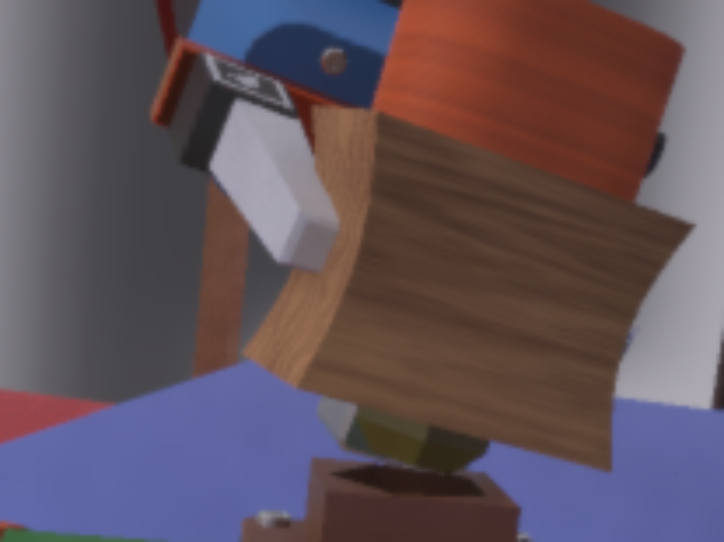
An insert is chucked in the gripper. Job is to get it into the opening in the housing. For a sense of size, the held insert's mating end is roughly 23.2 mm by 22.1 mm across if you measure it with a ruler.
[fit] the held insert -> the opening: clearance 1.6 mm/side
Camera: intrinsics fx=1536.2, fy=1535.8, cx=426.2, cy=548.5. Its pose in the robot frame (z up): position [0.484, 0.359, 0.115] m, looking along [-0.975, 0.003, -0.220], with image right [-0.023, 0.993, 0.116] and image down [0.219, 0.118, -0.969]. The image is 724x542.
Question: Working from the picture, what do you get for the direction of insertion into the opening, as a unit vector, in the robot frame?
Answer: [0.00, 0.00, -1.00]
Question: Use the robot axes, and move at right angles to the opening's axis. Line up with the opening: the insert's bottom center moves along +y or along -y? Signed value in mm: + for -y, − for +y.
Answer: -0.6
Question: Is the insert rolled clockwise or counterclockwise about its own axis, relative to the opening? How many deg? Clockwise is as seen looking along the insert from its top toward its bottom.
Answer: Counterclockwise, 13°
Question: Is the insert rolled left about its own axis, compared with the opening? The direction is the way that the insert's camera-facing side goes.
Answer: No
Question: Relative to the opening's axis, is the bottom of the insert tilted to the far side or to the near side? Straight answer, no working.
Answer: Near side
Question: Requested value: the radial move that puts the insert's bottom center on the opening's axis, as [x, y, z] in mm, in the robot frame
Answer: [6.5, 0.6, 0.0]
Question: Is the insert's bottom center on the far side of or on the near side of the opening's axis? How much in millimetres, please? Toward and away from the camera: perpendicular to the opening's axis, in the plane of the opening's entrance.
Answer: Unclear from this view: probably between 3.0 mm to the near side and 11.0 mm to the far side. I'd look again from closer, or from another side.
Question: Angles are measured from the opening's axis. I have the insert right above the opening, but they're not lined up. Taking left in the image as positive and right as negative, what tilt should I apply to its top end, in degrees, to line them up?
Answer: 11°
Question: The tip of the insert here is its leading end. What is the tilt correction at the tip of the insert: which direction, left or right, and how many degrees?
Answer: Right, 11°
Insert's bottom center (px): (410, 460)
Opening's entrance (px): (411, 480)
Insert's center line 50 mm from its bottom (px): (500, 172)
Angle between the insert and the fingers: 71°
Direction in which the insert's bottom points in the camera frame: [-0.30, 0.94, 0.17]
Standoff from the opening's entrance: 2.4 mm
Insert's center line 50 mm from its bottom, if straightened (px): (445, 159)
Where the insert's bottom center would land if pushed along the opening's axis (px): (409, 473)
